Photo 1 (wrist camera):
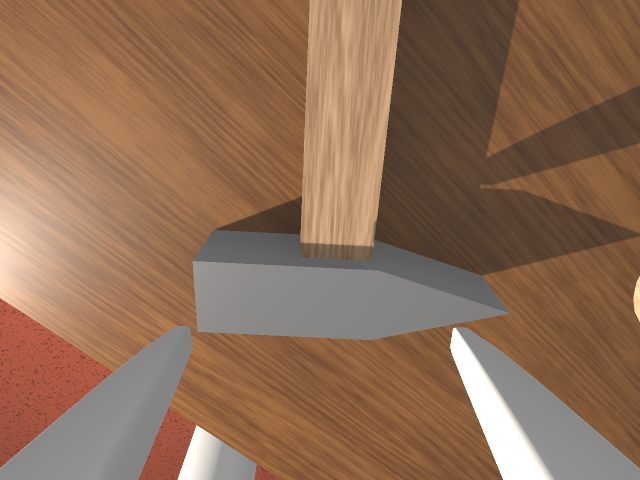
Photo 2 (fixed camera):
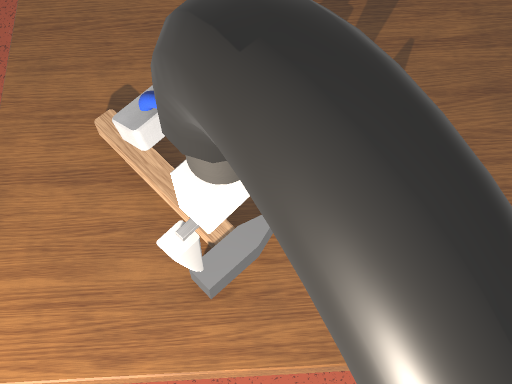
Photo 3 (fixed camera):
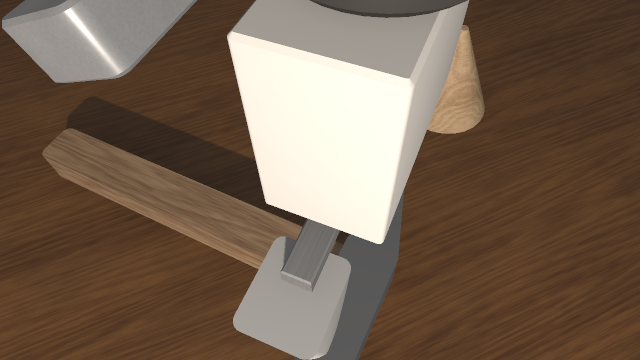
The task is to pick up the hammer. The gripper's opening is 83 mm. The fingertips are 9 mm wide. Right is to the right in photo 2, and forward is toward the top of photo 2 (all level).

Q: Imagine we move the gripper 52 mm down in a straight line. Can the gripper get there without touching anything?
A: No
